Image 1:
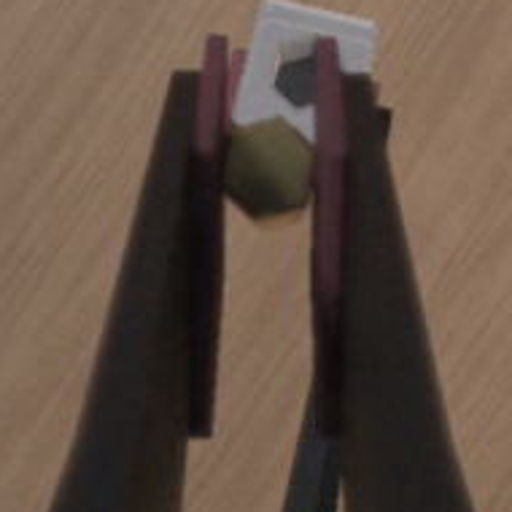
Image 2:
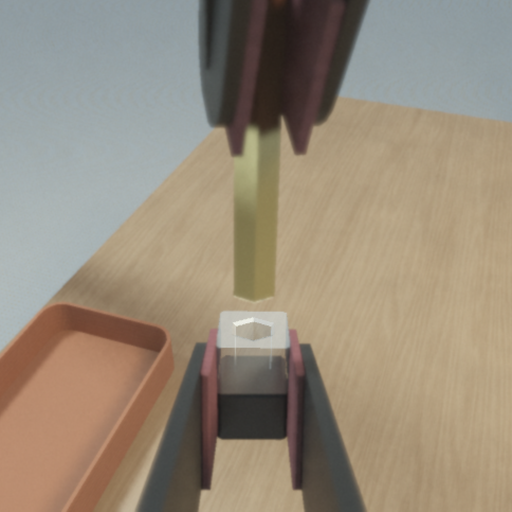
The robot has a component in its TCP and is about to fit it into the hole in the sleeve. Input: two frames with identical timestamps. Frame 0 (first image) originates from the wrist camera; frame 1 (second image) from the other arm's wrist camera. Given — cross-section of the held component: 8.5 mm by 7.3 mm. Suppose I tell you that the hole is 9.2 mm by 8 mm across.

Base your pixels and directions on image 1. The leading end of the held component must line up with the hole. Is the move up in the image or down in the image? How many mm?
up, 17.8 mm

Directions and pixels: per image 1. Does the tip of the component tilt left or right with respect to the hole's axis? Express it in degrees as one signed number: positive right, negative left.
+1

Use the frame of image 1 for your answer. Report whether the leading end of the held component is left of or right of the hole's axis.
left

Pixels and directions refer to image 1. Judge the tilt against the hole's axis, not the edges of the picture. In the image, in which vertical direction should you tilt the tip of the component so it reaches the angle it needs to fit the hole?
Down

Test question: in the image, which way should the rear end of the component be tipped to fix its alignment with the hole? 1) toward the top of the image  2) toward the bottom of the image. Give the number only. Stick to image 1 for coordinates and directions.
1
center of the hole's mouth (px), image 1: (306, 72)
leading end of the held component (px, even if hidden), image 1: (272, 196)
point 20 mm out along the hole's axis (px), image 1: (311, 34)
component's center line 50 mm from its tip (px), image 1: (268, 169)
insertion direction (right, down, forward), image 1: [-0.04, 0.34, 0.94]
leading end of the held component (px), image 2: (253, 292)
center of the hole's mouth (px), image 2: (253, 328)
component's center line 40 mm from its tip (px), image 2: (258, 65)
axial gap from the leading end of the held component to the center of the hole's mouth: 17.1 mm
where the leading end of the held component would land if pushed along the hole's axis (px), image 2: (253, 373)
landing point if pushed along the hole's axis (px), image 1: (271, 215)
